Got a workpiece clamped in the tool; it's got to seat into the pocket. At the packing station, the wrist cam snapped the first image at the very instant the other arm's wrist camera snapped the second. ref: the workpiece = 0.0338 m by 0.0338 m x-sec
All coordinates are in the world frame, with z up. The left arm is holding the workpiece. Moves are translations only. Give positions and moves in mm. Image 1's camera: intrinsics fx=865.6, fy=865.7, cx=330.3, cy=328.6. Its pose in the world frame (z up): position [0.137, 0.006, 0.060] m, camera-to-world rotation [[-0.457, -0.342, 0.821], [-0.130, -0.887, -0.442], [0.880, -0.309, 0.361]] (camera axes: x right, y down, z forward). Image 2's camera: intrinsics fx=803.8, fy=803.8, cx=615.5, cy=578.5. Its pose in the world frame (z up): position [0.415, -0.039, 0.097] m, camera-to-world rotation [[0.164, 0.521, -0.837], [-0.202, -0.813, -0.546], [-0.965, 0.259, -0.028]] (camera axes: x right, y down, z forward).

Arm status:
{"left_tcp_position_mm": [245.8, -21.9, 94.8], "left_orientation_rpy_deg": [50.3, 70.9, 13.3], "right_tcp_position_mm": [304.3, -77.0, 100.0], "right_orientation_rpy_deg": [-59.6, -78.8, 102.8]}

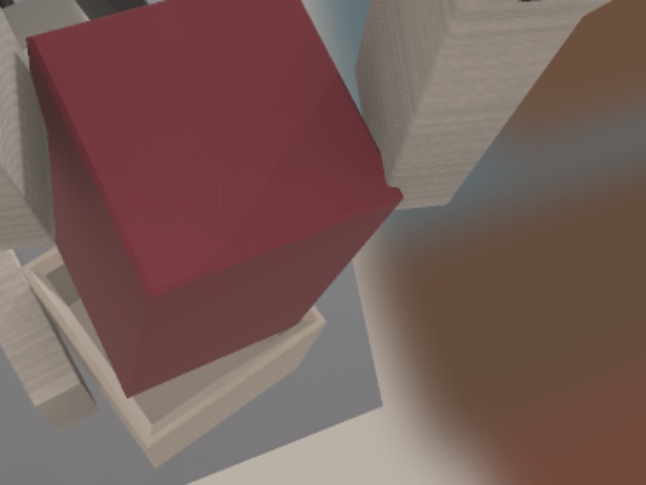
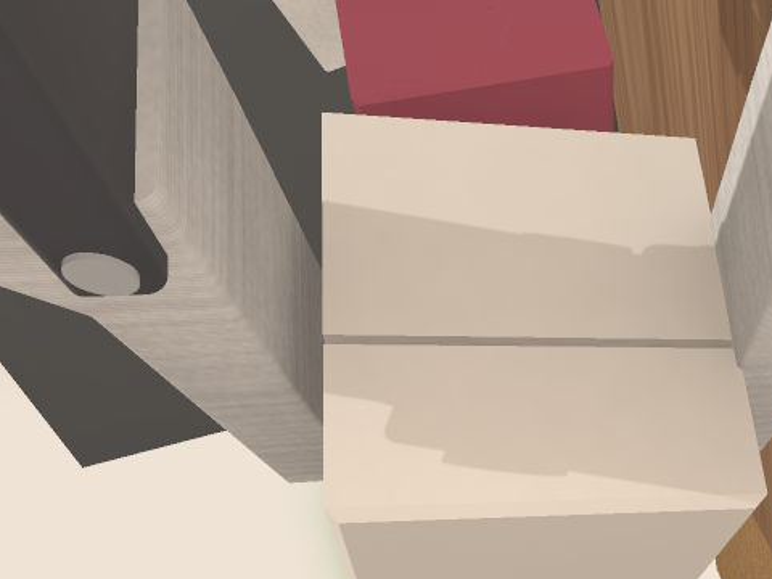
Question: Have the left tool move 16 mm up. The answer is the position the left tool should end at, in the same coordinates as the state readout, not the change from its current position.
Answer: [245.8, -21.9, 110.8]
